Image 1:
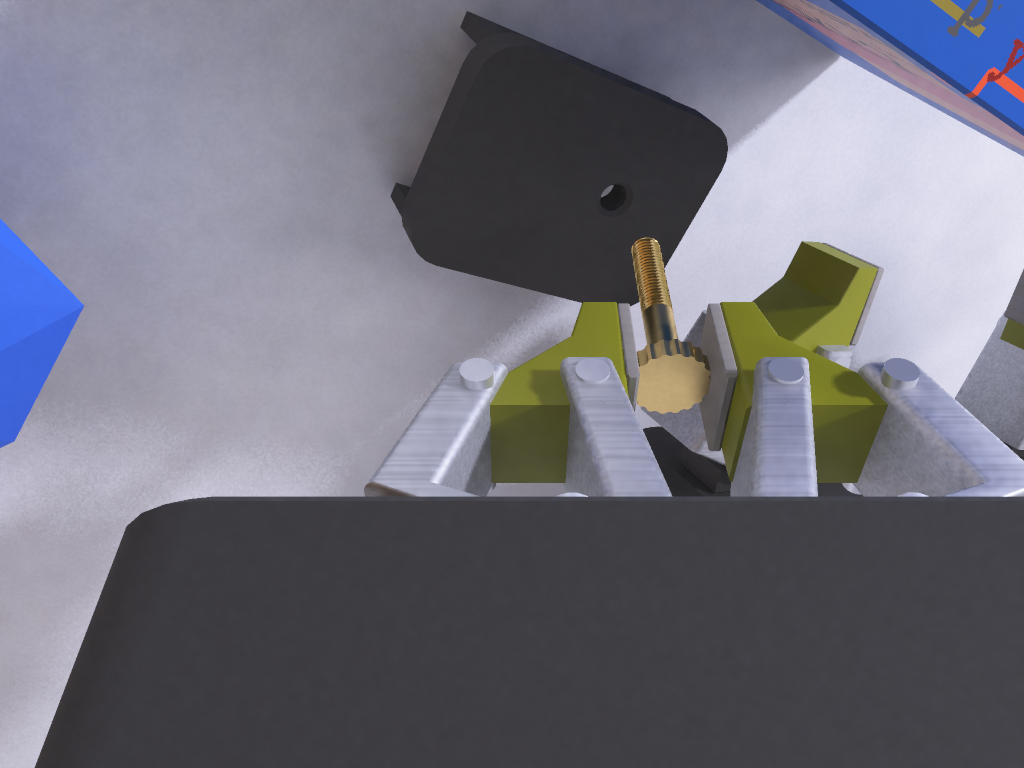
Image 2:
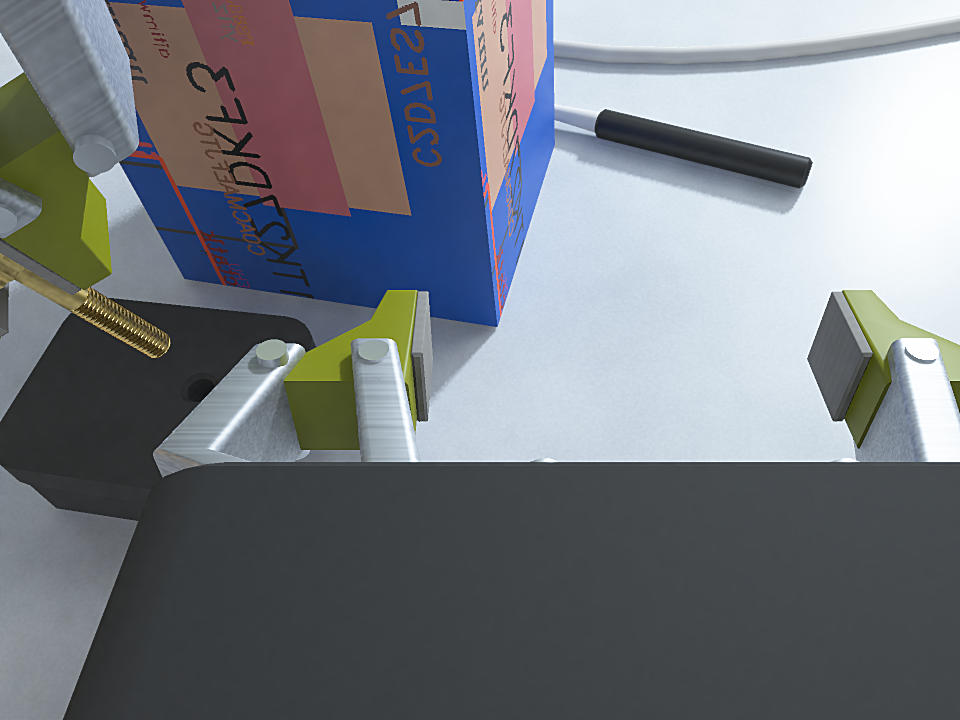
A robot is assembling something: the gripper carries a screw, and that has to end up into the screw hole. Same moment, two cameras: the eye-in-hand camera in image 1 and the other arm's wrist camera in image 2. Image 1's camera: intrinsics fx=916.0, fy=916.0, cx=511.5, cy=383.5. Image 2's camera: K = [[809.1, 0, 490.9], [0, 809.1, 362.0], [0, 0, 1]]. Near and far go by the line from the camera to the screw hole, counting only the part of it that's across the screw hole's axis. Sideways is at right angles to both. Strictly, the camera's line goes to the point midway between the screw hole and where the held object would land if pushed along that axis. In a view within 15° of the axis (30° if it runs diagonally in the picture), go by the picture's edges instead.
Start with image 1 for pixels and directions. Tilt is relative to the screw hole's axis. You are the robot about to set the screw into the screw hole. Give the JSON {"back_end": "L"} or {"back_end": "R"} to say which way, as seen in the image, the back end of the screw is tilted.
{"back_end": "L"}
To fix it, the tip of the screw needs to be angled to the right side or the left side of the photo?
It needs to be angled to the left side.
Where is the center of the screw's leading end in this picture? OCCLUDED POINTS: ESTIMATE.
x=645, y=248
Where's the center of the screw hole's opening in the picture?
x=615, y=199
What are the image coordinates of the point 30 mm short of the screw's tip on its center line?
x=666, y=365
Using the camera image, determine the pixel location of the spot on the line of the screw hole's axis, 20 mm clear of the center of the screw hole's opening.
x=665, y=252
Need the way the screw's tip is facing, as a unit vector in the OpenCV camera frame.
[0.00, -0.69, 0.73]
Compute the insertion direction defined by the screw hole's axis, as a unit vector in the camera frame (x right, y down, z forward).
[-0.34, -0.59, 0.73]
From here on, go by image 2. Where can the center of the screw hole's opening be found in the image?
x=199, y=387
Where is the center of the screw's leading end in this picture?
x=159, y=346
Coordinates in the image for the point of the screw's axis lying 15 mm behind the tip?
x=92, y=306
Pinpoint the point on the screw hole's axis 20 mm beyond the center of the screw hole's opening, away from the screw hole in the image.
x=156, y=321
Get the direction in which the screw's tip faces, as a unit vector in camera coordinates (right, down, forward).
[0.37, 0.40, 0.84]
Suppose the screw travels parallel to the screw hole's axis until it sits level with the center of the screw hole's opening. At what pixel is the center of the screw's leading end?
x=192, y=395
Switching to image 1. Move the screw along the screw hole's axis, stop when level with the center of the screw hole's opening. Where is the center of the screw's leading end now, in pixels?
x=608, y=207
